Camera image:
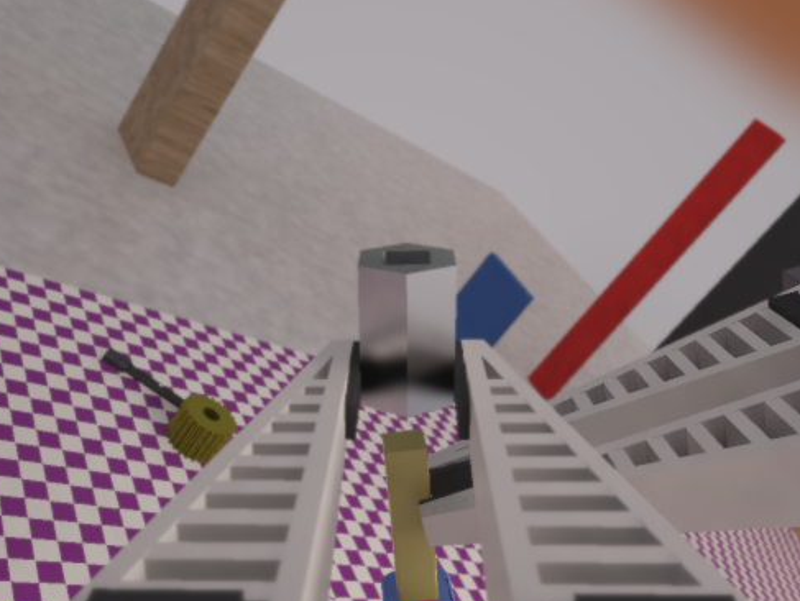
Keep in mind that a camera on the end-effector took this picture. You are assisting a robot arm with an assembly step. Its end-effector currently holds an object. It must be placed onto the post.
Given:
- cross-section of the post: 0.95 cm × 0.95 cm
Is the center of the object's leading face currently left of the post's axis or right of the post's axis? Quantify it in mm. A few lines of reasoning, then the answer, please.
Leading end at [407, 394], post at [404, 440]
Gap along the axis ≈ 12.5 mm
Pushed straight on, it lands at [411, 445]
Its miss has a component of 6.9 px right
Scale that way ≈ 4.5 px/mm
Offset = 6.9 / 4.5 = 1.5 mm
Answer: right, 1.5 mm
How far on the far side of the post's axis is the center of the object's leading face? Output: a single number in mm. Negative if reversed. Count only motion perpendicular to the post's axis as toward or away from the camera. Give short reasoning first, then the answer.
Leading end at [407, 394], post at [404, 440]
Gap along the axis ≈ 12.5 mm
Pushed straight on, it lands at [411, 445]
Its miss has a component of 5.6 px towards the camera
Scale that way ≈ 2.19 px/mm
Offset = 5.6 / 2.19 = 2.6 mm
Answer: -2.6
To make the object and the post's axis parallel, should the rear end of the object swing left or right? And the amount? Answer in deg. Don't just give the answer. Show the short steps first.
Leading end at [407, 394]
30 mm back along its center line: [406, 261]
If it were straight, that would be at [396, 261]
The difference has a component of 10.9 px right
At about 4.95 px/mm, that's 10.9 / 4.95 = 2.2 mm
Its rear end leans asin(2.2 / 30) = 4° that way, so its leading end points left
Answer: left, 4°
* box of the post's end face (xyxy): [381, 428, 427, 453]
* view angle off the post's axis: 61°
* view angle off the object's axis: 64°
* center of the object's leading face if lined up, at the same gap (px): [399, 390]
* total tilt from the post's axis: 4°
